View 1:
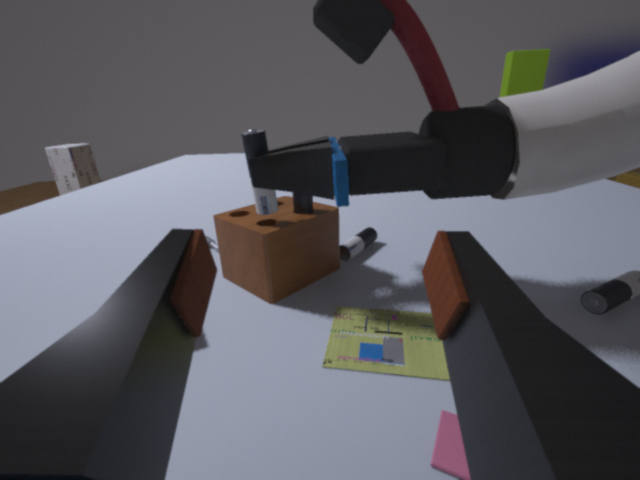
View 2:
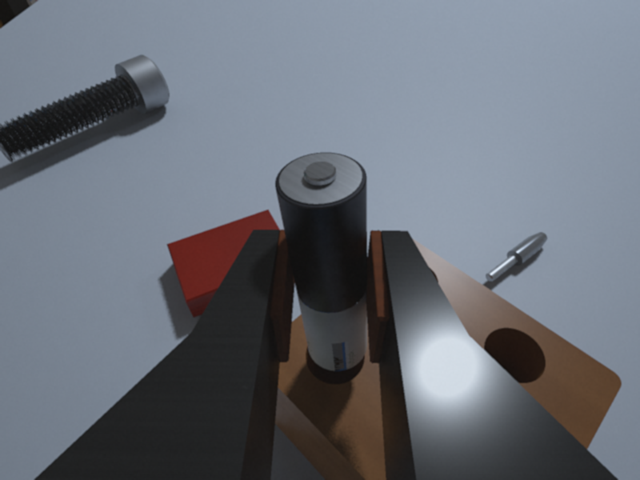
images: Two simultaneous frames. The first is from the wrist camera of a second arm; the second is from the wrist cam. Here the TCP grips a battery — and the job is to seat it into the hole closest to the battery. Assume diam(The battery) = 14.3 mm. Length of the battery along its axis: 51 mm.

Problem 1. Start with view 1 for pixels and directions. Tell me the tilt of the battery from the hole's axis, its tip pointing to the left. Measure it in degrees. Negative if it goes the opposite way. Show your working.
Tip at x=267, y=211
50 mm back along its center line: x=253, y=131
If it were straight, that would be at x=260, y=130
The difference has a component of 7.1 px to the left
At about 1.71 px/mm, that's 7.1 / 1.71 = 4.2 mm
Its rear end leans asin(4.2 / 50) = 5° that way, so its tip points to the right
So: -5
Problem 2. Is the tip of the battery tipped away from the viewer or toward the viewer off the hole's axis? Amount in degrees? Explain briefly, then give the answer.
If it were straight, the battery would be seen about 74° from end-on
It's seen about 70° from end-on
Its rear end leans 74 - 70 = 4° toward the viewer, so its tip points away from the viewer
So: 4 degrees away
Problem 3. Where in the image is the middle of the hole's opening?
x=267, y=222
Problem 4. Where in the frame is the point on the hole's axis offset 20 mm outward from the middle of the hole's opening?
x=264, y=193
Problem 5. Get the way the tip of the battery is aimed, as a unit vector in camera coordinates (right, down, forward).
[0.11, 0.89, 0.44]
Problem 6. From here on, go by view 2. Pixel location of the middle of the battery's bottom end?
x=337, y=344
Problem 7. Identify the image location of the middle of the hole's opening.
x=335, y=355
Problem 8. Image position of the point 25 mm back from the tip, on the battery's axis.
x=330, y=278
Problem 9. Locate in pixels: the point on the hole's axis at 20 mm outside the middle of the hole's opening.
x=336, y=316
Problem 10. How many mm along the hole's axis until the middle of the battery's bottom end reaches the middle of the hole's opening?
7.9 mm
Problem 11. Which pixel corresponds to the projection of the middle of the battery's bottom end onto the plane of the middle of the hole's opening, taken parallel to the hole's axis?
x=336, y=358
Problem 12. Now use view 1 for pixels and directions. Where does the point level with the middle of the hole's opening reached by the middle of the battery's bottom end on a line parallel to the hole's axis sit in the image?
x=269, y=222
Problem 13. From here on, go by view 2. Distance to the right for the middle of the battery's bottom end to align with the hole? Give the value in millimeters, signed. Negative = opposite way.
-0.5
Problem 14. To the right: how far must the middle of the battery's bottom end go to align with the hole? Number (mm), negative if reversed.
-0.5
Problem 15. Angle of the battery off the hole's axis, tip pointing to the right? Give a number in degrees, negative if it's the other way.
4
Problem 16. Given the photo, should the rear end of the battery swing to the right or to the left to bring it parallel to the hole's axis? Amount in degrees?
4 degrees right
